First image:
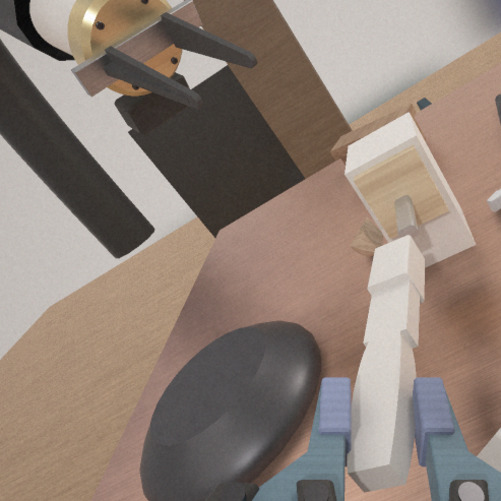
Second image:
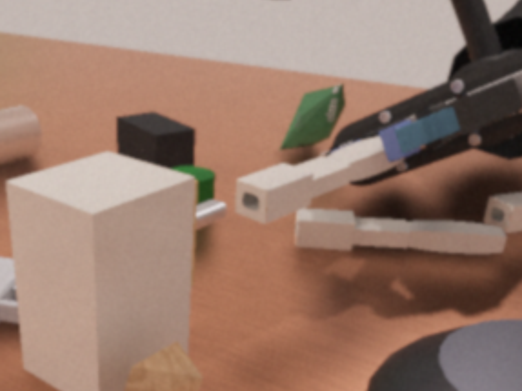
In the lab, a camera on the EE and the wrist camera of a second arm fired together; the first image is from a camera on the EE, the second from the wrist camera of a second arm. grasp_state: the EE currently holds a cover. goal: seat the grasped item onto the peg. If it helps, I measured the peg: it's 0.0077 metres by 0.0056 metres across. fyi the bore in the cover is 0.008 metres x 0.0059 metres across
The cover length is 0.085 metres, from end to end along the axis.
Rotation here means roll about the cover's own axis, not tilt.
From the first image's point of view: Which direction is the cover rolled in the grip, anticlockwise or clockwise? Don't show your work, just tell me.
anticlockwise
